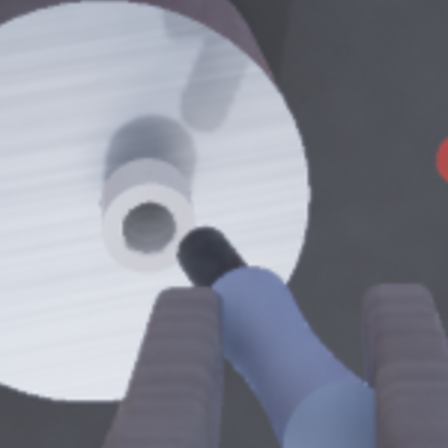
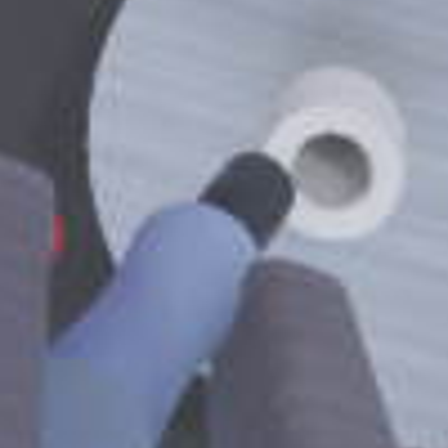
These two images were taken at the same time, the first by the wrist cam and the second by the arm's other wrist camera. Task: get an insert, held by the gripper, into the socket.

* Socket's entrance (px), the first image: x=149, y=228
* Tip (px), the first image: x=202, y=250
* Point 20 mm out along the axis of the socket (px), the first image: x=158, y=304
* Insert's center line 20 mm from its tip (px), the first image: x=256, y=325
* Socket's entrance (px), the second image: x=331, y=172
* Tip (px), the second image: x=257, y=189
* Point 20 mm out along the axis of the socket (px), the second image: x=320, y=285
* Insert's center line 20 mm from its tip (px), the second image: x=181, y=289
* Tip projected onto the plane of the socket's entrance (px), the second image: x=264, y=148
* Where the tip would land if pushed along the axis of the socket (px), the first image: x=196, y=223
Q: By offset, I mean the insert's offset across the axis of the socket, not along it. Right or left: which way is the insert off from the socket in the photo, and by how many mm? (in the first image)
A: Right, 6 mm
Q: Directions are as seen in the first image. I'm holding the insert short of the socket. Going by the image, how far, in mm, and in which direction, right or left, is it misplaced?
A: 6 mm, right
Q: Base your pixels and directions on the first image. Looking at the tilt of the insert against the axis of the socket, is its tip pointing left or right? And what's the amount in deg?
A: Left, 11 degrees
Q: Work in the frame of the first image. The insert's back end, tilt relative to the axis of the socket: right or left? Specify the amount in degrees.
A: Right, 11 degrees
